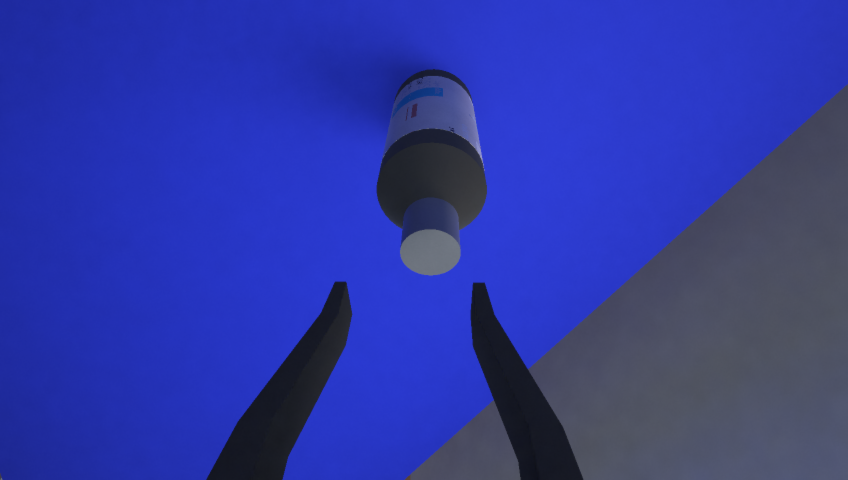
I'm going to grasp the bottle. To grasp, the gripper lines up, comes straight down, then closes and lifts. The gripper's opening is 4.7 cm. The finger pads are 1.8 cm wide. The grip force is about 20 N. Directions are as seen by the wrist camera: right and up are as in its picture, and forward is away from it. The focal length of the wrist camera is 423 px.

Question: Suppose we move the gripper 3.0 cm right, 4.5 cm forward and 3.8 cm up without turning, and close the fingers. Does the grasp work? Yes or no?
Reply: No

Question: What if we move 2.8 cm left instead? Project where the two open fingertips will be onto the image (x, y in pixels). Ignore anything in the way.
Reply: (278, 298) and (399, 299)

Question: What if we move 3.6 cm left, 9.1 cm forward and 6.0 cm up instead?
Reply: (315, 178) and (393, 178)

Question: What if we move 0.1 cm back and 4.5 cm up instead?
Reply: (349, 181) and (471, 181)

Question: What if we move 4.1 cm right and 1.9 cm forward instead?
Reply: (452, 292) and (563, 293)
